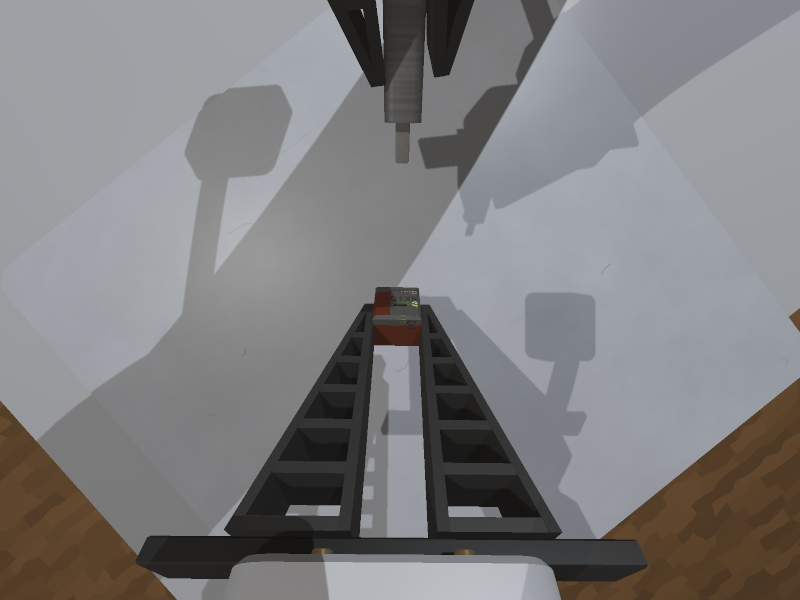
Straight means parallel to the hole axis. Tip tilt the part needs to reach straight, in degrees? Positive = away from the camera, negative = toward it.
+2.0°
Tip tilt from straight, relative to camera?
2.0° toward the camera.
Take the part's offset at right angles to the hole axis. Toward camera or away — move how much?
1 mm toward the camera.
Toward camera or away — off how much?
1 mm away from the camera.
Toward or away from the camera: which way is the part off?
Away from the camera
